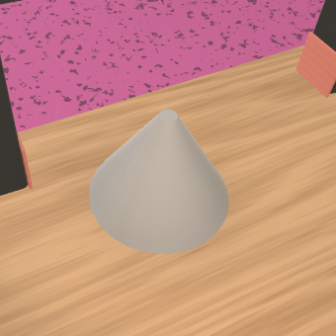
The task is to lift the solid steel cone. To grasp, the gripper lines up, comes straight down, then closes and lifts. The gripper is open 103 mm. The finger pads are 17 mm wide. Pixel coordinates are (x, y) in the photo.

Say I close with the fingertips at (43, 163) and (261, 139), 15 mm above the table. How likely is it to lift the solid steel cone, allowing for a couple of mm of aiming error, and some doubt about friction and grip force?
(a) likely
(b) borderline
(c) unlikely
c
